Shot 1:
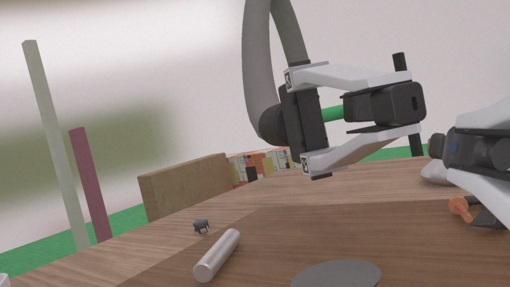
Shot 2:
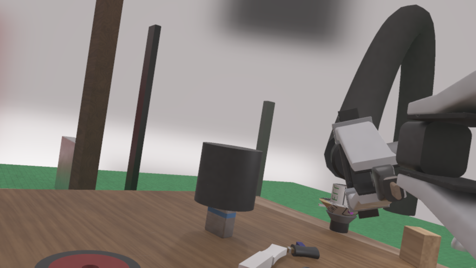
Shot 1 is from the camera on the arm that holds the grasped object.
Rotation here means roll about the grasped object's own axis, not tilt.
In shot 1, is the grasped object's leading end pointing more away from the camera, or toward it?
Away
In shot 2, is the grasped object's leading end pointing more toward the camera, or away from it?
Toward
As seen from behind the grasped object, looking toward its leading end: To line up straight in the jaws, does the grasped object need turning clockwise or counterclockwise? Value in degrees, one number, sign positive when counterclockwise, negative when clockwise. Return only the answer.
0
